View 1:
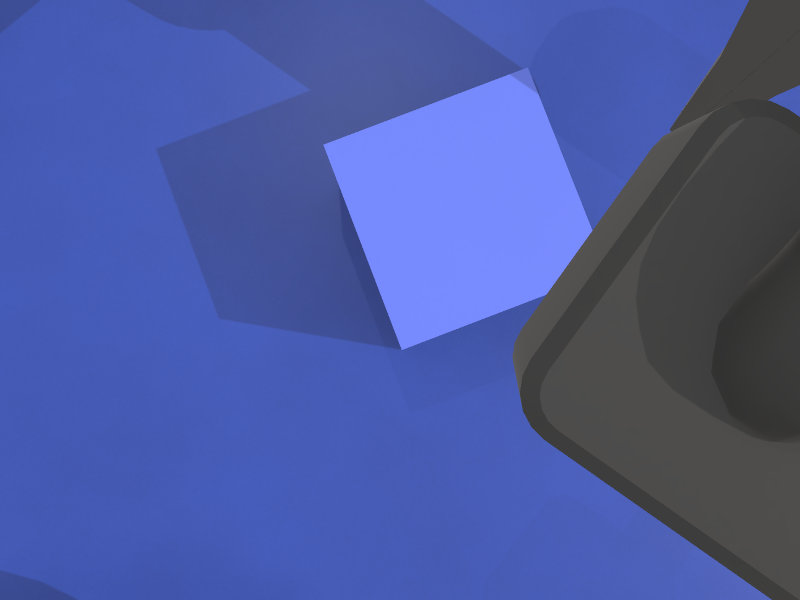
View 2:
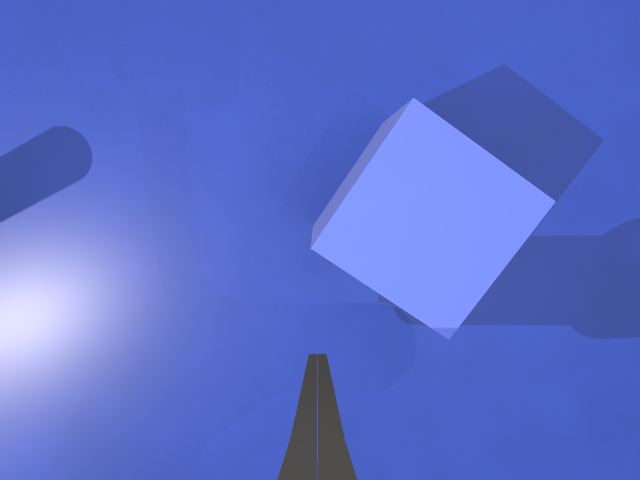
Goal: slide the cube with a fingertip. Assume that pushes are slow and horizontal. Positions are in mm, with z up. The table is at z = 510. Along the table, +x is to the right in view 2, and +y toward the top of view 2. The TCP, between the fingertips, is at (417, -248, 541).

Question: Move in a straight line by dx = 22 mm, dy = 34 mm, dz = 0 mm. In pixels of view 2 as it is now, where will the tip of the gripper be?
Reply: (384, 262)

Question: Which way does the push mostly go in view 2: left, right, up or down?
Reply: up

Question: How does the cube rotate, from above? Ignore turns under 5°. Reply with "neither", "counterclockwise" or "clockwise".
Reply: neither

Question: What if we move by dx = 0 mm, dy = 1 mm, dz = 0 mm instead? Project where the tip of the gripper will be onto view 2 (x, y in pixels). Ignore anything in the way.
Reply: (317, 354)

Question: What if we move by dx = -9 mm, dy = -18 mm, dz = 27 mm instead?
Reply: (285, 458)

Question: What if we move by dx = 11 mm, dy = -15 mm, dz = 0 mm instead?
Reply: (348, 395)
